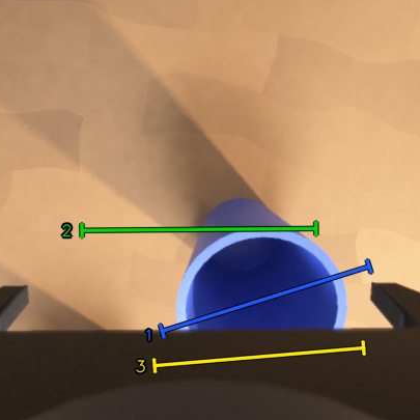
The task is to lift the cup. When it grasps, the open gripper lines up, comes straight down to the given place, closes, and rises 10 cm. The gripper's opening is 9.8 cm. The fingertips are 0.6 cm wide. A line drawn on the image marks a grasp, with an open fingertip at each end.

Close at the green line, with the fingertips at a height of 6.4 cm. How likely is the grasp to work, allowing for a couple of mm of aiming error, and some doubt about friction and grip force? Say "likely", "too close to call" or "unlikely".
unlikely
